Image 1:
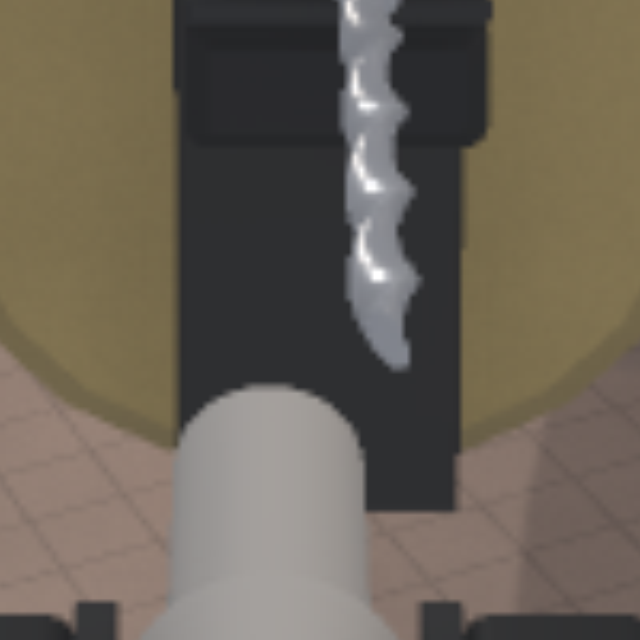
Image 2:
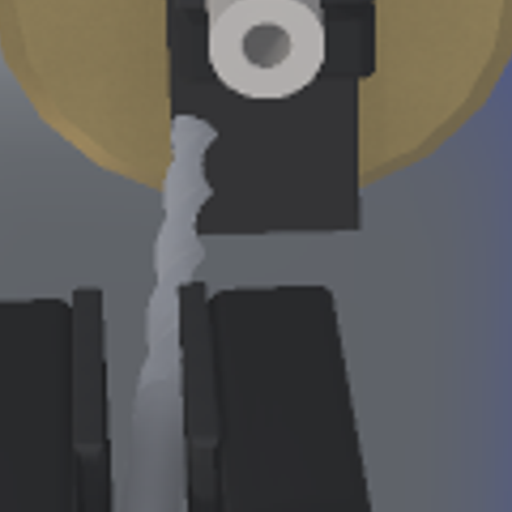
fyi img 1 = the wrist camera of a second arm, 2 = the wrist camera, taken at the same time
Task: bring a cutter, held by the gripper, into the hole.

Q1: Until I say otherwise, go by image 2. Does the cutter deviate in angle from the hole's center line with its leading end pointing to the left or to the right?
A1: Right
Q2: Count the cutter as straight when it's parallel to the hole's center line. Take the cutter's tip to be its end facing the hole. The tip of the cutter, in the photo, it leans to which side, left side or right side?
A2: right
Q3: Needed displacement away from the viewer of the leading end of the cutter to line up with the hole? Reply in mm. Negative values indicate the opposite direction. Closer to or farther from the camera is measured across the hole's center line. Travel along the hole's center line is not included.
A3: -4.8
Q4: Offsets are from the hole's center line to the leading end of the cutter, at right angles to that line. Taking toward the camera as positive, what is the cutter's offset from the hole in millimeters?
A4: -4.8 mm
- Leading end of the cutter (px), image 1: [387, 339]
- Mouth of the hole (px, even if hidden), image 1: [268, 470]
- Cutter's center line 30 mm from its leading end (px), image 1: [369, 15]
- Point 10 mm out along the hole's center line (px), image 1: [268, 356]
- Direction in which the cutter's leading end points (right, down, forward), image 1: [0.00, 0.39, -0.92]
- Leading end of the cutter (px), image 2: [195, 127]
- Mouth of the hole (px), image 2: [267, 46]
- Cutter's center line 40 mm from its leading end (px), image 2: [152, 487]
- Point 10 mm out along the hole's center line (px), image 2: [271, 116]
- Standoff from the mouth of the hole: 1.9 mm
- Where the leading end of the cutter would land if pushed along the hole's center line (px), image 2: [195, 114]
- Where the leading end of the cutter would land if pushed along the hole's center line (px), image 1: [389, 361]
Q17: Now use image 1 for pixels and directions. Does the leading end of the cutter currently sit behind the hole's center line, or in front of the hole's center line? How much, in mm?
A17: In front, 4.8 mm
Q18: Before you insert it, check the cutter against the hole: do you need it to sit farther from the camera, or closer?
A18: Farther
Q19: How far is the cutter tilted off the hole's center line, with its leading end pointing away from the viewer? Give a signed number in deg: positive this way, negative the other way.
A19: 3
